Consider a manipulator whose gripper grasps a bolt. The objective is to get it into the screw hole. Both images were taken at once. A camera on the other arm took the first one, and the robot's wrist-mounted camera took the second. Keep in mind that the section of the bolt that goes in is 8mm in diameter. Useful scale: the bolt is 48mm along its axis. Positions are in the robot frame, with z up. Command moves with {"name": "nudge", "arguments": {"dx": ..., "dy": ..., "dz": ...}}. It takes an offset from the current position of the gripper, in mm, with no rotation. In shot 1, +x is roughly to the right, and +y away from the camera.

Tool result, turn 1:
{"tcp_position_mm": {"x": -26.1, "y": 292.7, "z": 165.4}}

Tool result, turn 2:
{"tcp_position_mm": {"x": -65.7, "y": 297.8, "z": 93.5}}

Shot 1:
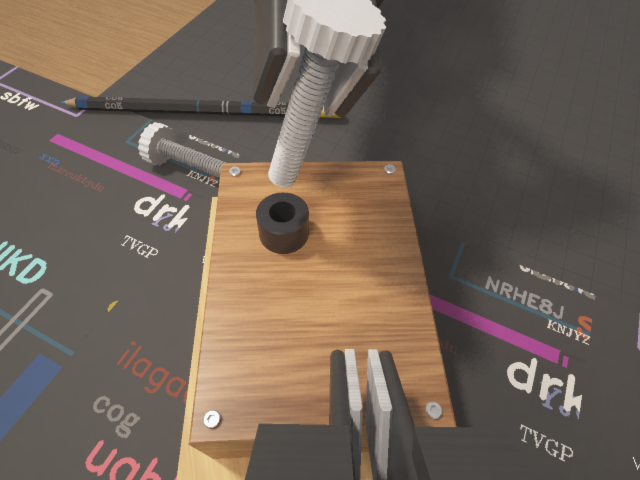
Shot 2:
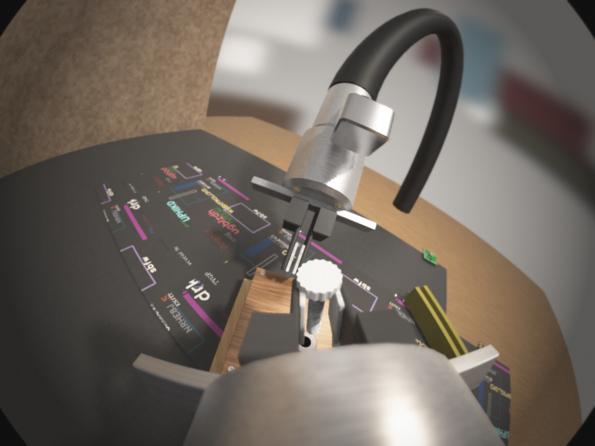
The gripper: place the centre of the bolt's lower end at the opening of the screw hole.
{"name": "nudge", "arguments": {"dx": -0.7, "dy": 0.6, "dz": -16.5}}

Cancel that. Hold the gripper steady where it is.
{"name": "nudge", "arguments": {"dx": 0.0, "dy": 0.0, "dz": 0.0}}

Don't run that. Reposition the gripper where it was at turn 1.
{"name": "nudge", "arguments": {"dx": 39.6, "dy": -5.1, "dz": 71.9}}
